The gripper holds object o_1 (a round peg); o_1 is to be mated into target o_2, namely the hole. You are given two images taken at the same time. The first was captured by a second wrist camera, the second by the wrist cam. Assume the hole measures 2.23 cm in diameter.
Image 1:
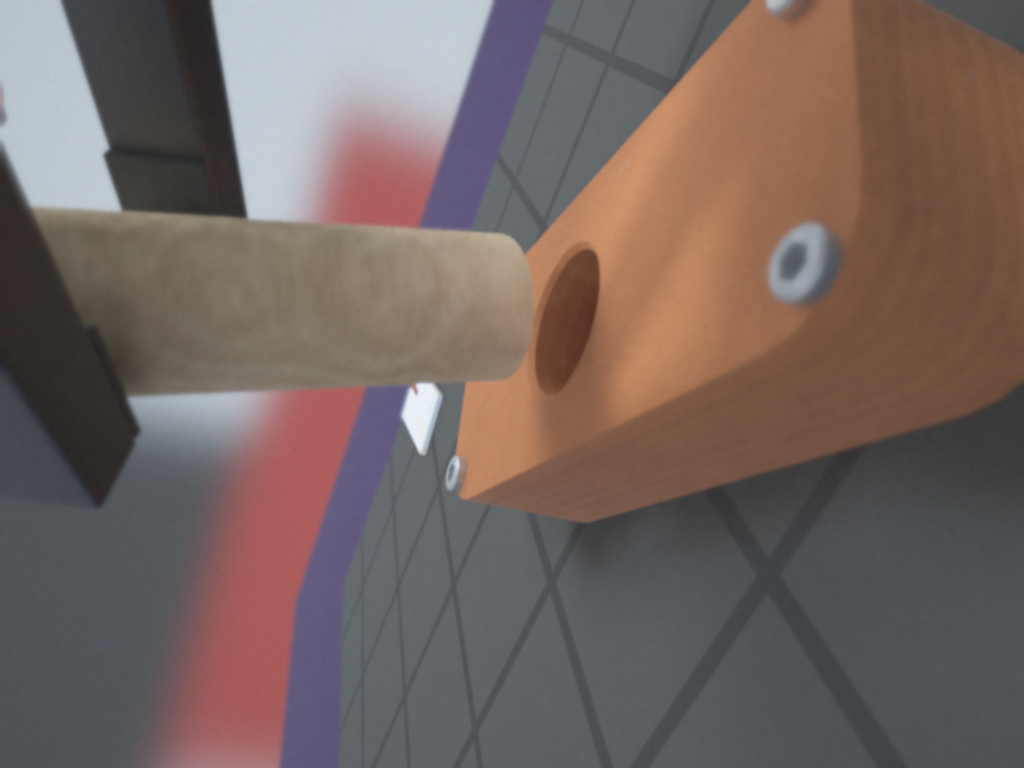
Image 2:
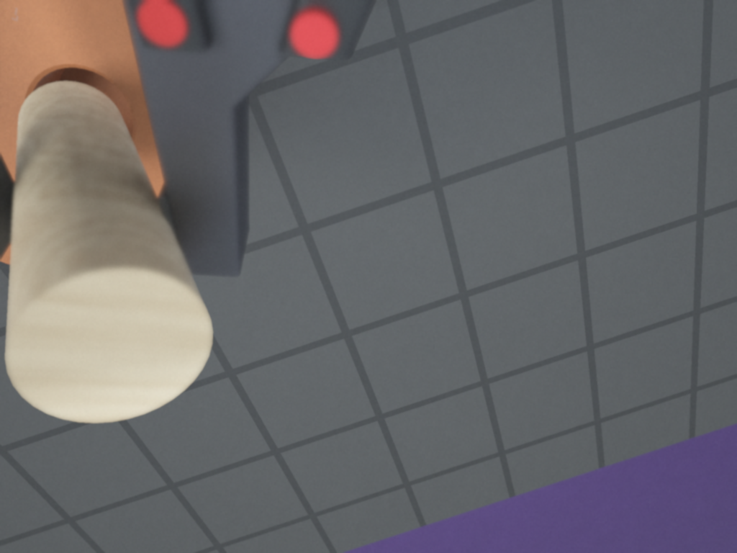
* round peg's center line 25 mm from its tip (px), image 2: (82, 170)
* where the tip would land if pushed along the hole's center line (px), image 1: (561, 326)
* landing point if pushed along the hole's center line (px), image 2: (87, 118)
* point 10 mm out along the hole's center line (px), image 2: (68, 129)
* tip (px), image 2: (74, 129)
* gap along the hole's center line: 10.1 mm

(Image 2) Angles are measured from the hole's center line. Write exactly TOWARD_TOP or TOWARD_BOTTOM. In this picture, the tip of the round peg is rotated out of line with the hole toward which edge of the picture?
TOWARD_TOP

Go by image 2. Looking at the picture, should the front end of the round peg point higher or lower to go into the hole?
lower
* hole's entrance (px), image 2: (81, 118)
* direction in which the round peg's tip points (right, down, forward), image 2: [-0.46, -0.50, 0.74]
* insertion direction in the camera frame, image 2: [-0.15, -0.50, 0.85]
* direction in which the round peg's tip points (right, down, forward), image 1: [0.87, -0.04, 0.48]

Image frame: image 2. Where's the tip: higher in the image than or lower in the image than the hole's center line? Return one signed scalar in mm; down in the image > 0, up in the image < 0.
0.1
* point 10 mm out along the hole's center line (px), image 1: (497, 302)

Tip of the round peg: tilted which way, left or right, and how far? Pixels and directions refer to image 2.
18° to the left
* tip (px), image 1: (497, 307)
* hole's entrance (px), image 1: (560, 320)
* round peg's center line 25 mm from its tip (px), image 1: (322, 306)

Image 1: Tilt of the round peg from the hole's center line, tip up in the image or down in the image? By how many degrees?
14° up

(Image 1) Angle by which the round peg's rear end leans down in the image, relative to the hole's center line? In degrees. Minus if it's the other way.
14
